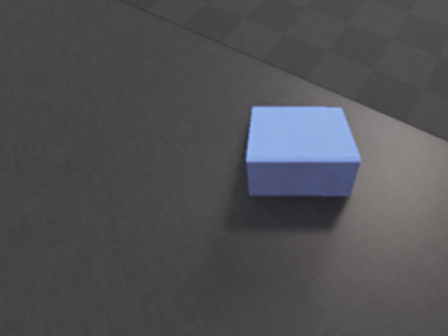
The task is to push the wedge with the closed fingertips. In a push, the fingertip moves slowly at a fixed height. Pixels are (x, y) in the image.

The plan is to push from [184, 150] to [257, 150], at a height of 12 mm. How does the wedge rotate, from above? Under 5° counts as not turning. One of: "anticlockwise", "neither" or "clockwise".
neither
